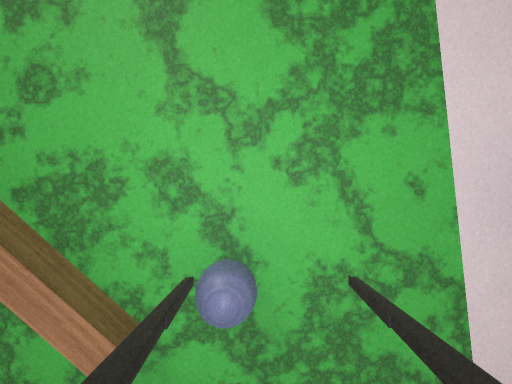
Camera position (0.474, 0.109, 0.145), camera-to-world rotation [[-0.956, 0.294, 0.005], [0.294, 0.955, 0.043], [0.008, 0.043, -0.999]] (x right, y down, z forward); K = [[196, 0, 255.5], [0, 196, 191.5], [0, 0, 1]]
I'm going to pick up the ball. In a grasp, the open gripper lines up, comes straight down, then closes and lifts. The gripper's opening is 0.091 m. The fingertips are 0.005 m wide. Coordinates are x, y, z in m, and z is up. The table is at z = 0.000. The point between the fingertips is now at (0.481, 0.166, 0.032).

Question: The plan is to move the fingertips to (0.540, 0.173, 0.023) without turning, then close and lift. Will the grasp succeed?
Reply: No
